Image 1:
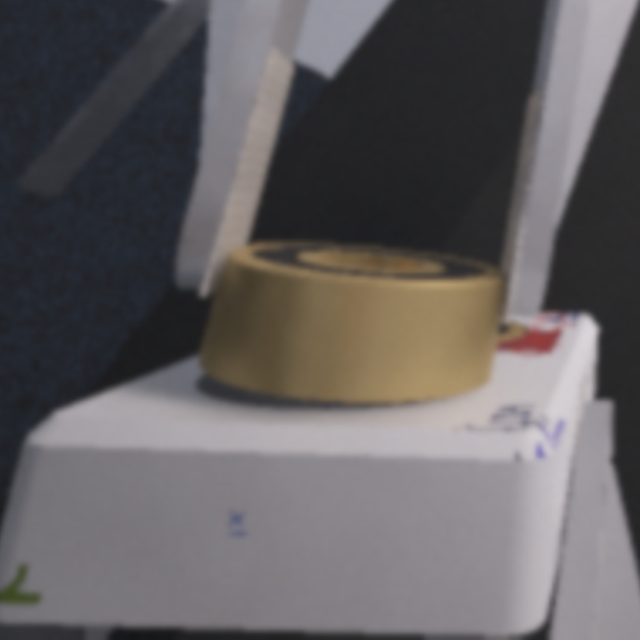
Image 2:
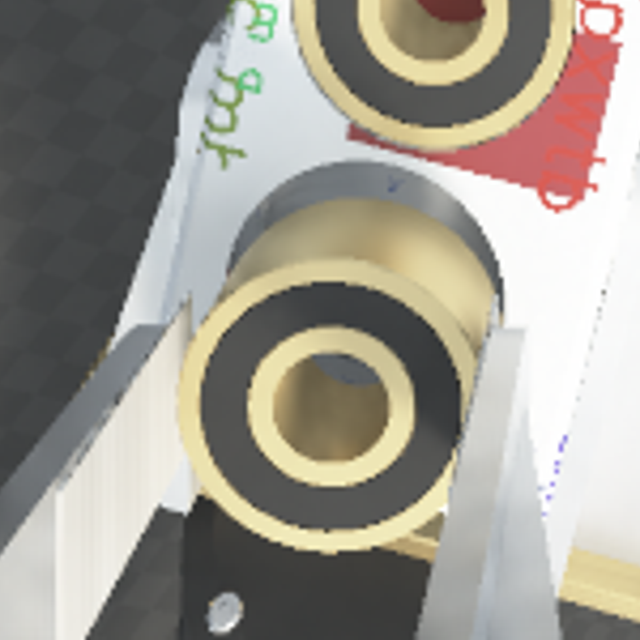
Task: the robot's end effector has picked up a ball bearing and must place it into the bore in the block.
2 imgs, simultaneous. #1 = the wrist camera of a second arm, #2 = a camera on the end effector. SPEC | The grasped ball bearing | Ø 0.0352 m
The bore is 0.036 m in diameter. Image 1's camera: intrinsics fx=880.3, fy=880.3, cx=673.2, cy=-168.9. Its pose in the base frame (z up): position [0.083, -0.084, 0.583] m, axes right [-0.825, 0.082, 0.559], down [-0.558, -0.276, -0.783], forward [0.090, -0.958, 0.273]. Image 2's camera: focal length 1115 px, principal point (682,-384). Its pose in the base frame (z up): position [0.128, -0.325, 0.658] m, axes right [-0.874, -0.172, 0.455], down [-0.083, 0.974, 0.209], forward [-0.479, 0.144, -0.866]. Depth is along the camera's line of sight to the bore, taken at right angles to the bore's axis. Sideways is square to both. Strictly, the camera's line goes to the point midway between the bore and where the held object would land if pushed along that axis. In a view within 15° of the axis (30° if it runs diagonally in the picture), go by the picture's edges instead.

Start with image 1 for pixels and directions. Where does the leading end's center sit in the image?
(351,365)

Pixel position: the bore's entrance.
(350,375)

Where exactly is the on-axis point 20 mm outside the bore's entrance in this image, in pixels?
(374,206)

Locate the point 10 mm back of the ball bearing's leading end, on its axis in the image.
(369,277)

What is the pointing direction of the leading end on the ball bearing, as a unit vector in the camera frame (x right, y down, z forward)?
[-0.11, 0.93, -0.36]

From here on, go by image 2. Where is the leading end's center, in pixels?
(360,334)

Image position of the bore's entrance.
(364,300)

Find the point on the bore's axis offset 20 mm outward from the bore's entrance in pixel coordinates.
(300,422)

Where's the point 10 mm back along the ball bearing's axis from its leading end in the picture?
(335,395)

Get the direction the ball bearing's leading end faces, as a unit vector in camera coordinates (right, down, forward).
[-0.01, -0.06, 1.00]

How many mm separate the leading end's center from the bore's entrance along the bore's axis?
1.7 mm

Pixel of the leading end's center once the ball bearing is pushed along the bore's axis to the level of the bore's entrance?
(364,324)

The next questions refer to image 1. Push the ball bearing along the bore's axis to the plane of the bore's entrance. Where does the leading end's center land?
(348,380)

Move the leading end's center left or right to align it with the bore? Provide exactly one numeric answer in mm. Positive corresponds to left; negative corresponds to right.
-0.1

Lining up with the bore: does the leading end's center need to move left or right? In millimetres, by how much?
right, 0.1 mm

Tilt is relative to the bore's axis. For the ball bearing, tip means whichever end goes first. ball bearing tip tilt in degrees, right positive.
-4

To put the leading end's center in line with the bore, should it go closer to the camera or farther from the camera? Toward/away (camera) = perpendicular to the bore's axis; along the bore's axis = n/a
farther

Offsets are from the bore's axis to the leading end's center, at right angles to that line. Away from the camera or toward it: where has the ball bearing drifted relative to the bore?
Toward it

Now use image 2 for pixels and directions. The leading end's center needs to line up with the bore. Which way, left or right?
left
